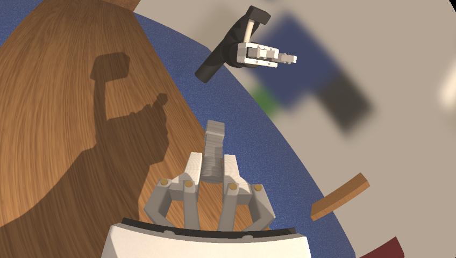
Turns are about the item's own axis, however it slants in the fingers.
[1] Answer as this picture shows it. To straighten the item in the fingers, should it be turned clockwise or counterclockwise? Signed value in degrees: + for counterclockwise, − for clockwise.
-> 10

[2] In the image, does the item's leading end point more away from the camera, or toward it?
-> Away
